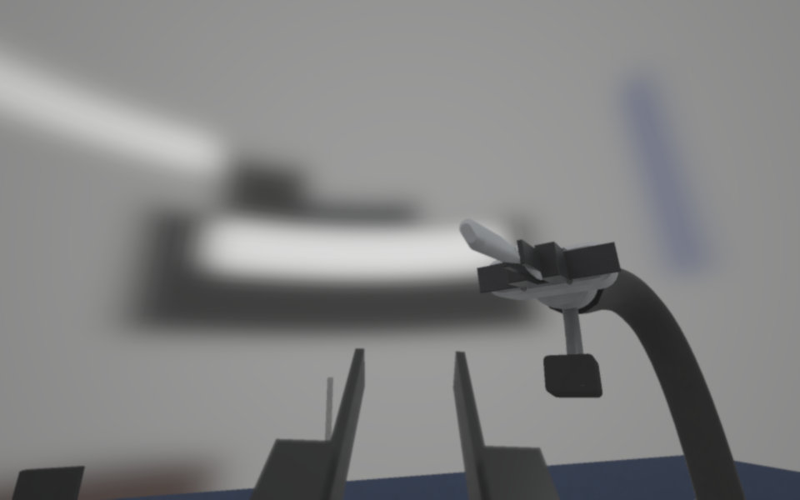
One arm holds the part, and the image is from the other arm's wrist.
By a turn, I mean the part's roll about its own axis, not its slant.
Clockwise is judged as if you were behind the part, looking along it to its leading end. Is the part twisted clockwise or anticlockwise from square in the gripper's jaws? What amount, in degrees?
23° clockwise
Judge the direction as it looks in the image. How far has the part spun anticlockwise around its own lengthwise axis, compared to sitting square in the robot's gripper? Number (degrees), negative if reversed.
+23
